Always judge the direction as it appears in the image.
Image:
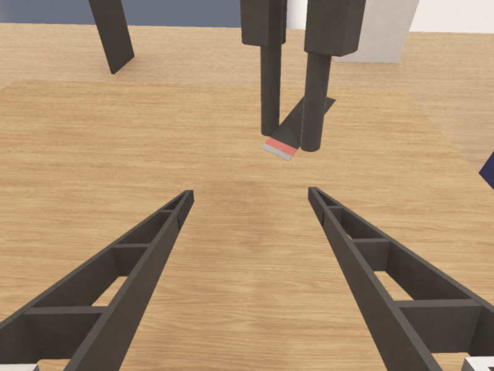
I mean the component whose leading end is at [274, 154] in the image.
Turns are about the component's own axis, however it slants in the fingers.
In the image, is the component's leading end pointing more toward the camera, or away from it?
toward
